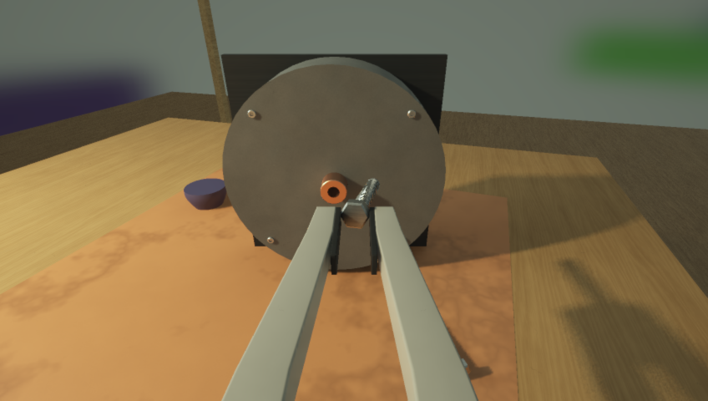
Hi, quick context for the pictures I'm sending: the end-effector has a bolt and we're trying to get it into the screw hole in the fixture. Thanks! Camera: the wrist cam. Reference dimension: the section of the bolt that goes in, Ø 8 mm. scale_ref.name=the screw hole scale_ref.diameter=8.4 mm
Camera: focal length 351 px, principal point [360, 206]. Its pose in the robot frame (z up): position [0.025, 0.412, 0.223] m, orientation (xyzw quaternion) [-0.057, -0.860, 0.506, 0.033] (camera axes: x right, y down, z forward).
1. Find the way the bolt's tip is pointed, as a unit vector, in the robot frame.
[-0.33, -0.93, -0.15]
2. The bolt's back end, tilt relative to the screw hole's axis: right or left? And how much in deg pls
12° left
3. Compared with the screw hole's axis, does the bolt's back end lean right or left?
Left
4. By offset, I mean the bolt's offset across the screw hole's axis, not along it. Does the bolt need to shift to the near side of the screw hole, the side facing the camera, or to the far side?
far
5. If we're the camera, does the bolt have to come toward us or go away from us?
away from us
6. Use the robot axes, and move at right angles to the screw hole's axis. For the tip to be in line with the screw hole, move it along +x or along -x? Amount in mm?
26 mm +x
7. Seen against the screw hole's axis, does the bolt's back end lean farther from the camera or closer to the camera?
Closer
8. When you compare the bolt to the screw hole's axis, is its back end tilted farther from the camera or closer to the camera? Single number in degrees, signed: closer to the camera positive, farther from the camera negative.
+8
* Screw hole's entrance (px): [333, 192]
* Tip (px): [373, 184]
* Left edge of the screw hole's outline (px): [327, 192]
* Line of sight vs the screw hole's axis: 27°
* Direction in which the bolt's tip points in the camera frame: [0.21, -0.34, 0.92]
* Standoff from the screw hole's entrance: 25 mm
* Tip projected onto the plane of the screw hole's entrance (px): [372, 168]
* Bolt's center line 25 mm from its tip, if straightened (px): [375, 204]
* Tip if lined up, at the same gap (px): [330, 210]
